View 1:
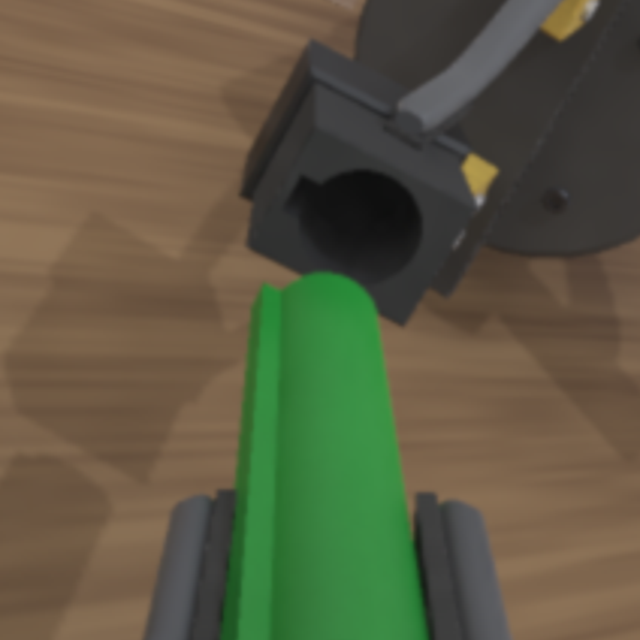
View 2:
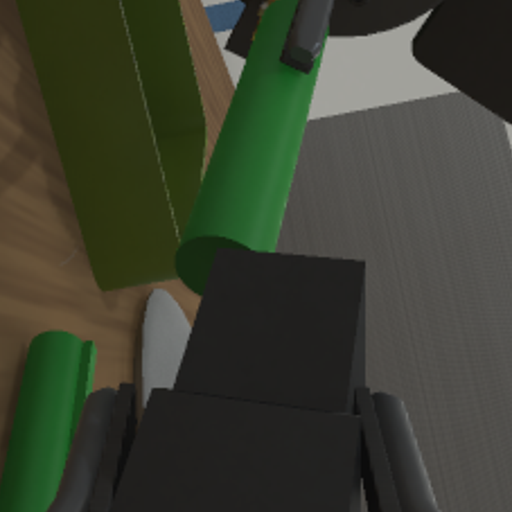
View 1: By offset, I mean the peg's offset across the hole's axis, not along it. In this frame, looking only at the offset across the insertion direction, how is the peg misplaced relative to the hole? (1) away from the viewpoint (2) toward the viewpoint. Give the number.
1
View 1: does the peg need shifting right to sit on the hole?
yes
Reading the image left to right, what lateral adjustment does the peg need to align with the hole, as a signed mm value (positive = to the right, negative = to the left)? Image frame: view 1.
+4.9 mm
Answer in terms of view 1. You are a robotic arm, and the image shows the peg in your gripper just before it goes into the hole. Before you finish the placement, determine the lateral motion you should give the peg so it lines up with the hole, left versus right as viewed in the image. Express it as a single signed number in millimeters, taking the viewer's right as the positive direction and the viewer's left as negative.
+4.9 mm
